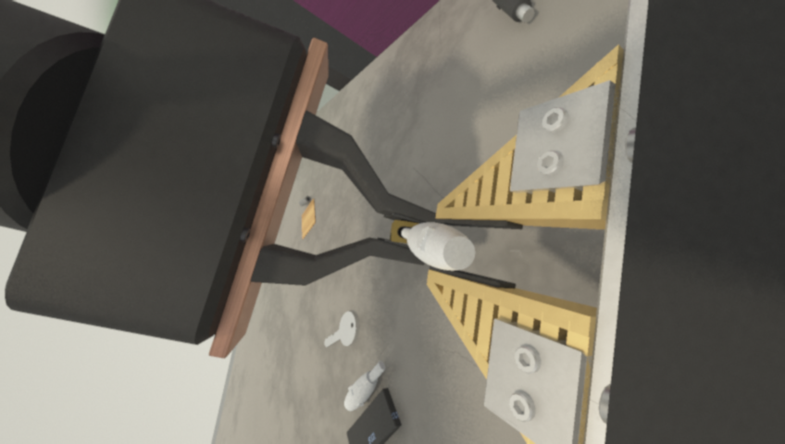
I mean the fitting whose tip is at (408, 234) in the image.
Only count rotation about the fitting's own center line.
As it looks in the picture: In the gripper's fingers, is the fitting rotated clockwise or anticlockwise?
Clockwise

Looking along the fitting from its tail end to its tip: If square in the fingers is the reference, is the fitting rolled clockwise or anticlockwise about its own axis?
Clockwise

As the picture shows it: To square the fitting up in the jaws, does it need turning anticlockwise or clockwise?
Anticlockwise
